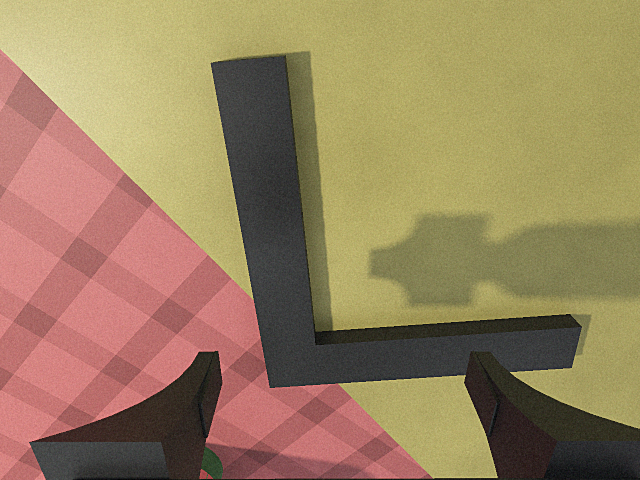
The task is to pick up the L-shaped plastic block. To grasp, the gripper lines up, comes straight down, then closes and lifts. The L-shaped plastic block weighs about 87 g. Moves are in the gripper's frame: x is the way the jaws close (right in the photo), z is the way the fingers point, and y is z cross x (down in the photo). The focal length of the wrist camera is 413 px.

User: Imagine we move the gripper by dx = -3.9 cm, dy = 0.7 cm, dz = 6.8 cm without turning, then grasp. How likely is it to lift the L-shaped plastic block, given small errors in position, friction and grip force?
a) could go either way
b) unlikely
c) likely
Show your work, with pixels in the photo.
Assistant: Open fingertips: (172, 279) and (344, 279)
Their height above the table: 0.4 cm
Way in: clear.
The fingers overlap it by 0.7 cm from their tips.
Width at the pads: 2.9 cm
Once gripped, the pads press on it about 5° from head-on.
Weight: about 87 g
Center of mass: (357, 297), 4.1 cm horizontally from the middle of where it's gripped
The pads can hold that.
Answer: c
